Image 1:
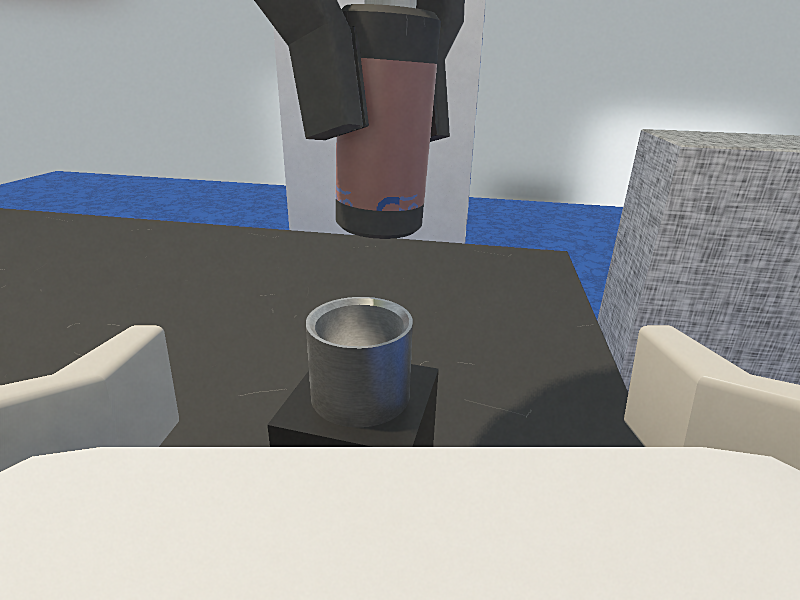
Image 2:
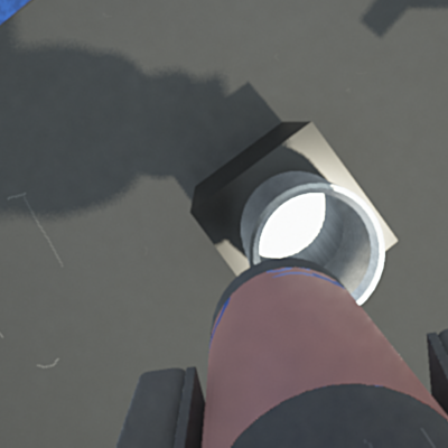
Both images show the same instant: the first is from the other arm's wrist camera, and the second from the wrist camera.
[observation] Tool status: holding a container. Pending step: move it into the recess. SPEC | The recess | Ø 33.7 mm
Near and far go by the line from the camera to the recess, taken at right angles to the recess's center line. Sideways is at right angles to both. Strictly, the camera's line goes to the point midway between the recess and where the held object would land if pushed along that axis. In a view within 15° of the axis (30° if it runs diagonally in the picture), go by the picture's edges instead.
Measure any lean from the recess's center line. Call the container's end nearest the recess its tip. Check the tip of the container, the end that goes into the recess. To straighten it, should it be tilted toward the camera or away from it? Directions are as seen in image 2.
Toward the camera
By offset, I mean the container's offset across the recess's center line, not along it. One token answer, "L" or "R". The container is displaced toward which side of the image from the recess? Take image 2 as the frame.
L
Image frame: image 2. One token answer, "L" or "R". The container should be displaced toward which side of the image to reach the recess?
R
